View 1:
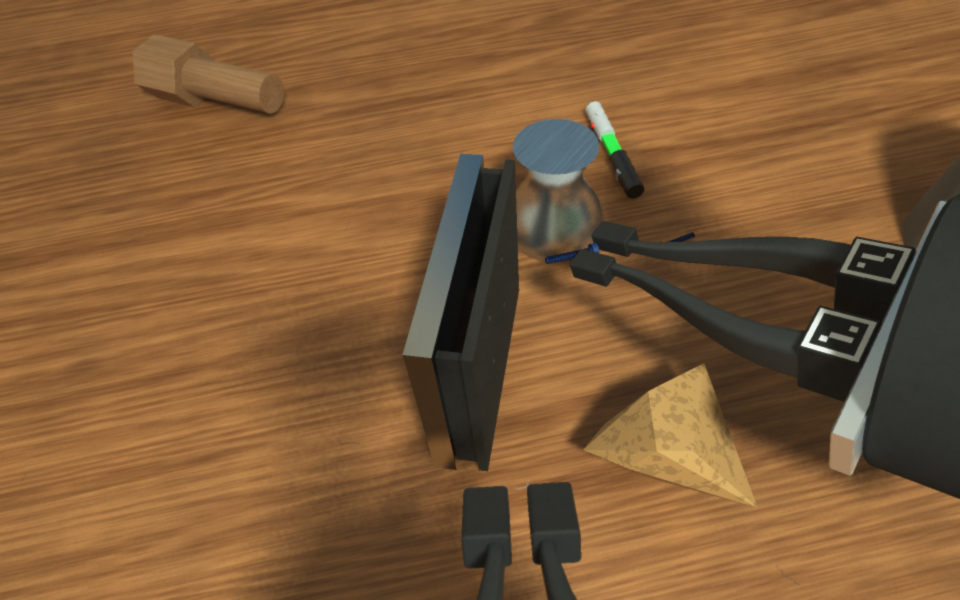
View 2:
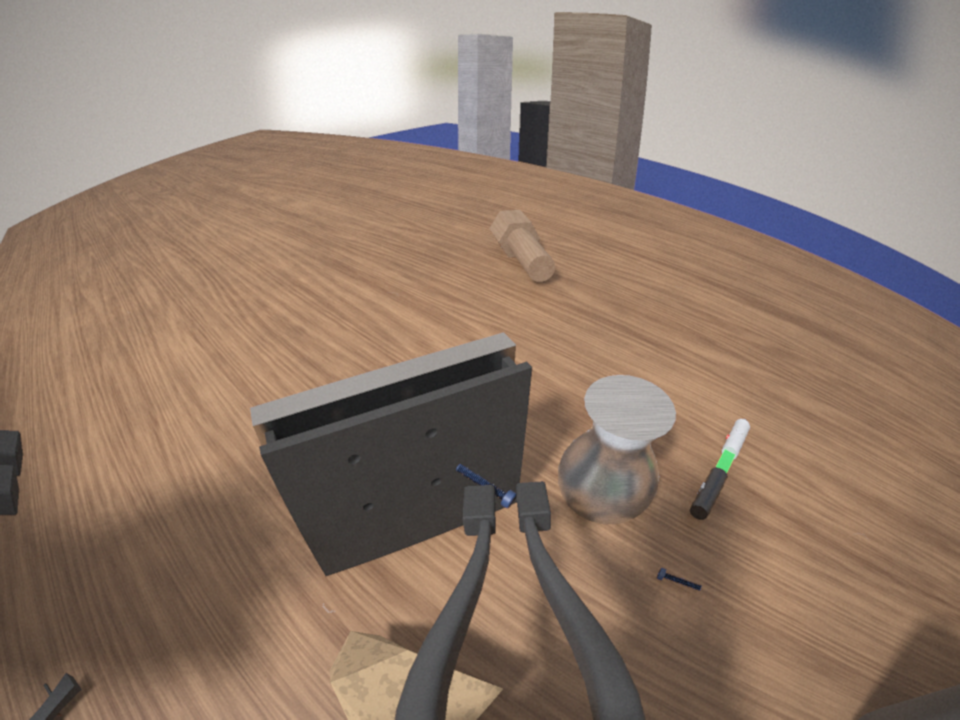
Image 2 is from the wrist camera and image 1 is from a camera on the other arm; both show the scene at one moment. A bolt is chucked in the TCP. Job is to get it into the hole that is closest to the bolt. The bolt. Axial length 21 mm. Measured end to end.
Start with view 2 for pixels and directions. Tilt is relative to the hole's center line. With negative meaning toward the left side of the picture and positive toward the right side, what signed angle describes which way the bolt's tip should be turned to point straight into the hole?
+24°
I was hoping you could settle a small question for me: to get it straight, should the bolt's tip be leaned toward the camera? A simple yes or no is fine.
No
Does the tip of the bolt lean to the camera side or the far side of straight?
It leans to the camera side, by 15°.
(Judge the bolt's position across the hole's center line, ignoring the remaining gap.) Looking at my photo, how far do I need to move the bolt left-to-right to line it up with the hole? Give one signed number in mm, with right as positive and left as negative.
-2.0 mm
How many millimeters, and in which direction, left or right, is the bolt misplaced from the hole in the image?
2.0 mm, right
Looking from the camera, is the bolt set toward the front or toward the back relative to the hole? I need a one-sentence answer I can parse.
It is set toward the back.
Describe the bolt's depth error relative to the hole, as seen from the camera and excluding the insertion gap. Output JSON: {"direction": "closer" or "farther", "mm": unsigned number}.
{"direction": "farther", "mm": 2.4}
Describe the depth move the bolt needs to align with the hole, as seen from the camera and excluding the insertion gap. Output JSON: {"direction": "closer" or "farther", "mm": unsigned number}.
{"direction": "closer", "mm": 2.4}
